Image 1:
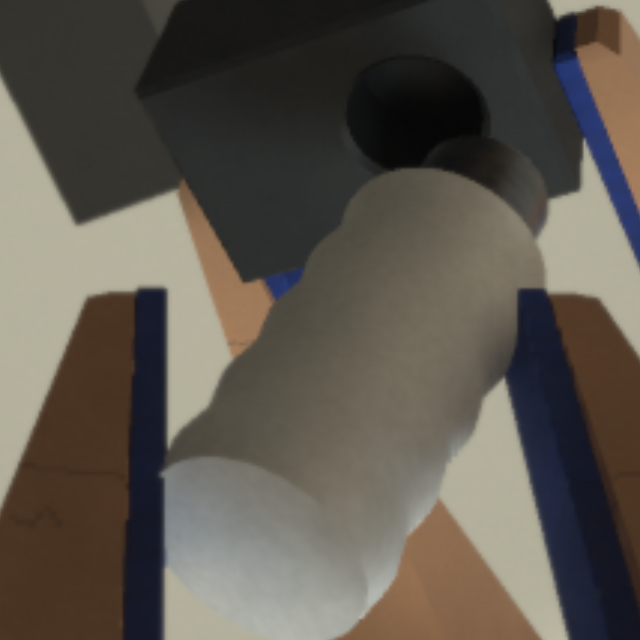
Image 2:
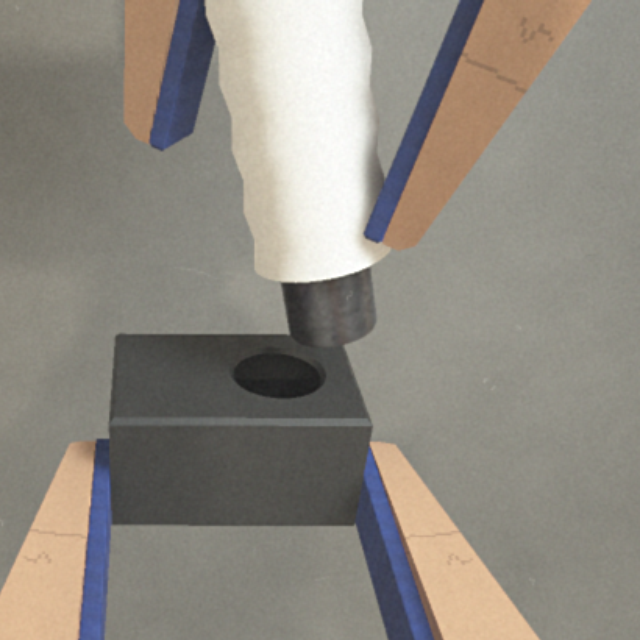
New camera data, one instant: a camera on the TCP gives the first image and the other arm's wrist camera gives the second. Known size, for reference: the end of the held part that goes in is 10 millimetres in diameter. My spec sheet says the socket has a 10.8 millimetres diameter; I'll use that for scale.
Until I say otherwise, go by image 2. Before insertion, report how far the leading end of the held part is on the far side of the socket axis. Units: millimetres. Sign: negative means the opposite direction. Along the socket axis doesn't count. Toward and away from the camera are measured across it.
-1.9

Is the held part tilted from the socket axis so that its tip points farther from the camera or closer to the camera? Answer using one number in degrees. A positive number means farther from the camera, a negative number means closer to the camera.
-3

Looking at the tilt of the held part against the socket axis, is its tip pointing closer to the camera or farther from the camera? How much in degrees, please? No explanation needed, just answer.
closer, 3 degrees

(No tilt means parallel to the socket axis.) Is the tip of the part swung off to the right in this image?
Yes.

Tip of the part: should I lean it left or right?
Left.
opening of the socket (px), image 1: [413, 122]
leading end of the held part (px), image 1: [485, 191]
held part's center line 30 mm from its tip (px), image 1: [318, 451]
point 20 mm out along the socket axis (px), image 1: [380, 276]
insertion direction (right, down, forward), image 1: [0.22, -0.58, 0.78]
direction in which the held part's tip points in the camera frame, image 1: [0.46, -0.54, 0.70]
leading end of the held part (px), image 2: [333, 328]
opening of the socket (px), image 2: [277, 371]
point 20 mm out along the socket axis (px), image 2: [293, 218]
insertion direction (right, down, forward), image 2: [-0.01, 0.82, 0.57]
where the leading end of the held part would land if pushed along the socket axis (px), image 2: [324, 385]
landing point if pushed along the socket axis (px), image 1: [492, 134]

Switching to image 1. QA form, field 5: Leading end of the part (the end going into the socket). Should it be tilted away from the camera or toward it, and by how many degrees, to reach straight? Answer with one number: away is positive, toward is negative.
2°

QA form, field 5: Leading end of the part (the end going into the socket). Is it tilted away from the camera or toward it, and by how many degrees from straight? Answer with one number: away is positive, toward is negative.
-2°
